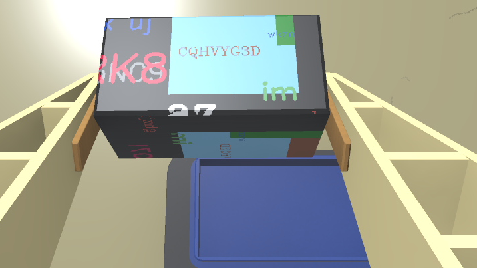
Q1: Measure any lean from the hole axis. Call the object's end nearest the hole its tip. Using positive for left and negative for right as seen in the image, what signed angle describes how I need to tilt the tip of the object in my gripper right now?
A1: 2°
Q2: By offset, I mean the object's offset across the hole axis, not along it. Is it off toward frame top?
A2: Yes
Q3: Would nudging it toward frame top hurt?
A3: Yes
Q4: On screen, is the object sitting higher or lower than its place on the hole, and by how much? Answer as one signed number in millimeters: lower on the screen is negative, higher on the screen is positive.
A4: +24.9 mm
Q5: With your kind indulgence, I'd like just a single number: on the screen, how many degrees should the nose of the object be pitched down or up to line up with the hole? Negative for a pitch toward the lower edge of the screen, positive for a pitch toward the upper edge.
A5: +7°
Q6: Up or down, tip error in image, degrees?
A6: Down 7°
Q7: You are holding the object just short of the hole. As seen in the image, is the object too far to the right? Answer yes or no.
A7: No
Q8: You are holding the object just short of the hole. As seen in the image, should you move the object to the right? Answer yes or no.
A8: Yes
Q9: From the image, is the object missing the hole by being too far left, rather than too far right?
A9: Yes
